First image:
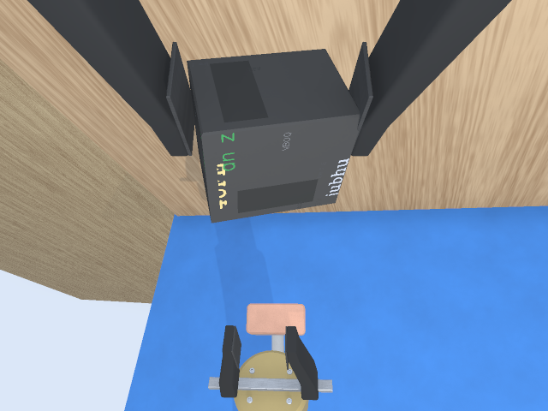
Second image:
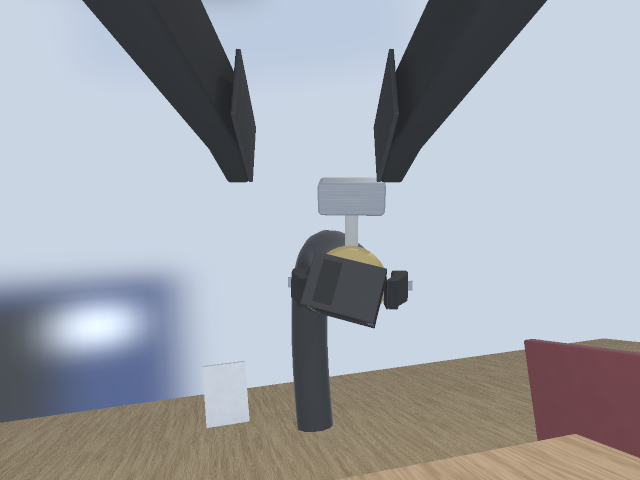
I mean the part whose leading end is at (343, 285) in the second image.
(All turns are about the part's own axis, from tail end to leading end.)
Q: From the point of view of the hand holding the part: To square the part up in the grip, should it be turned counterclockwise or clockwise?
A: Clockwise
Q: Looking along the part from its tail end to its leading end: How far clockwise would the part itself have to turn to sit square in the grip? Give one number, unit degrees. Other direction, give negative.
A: 13
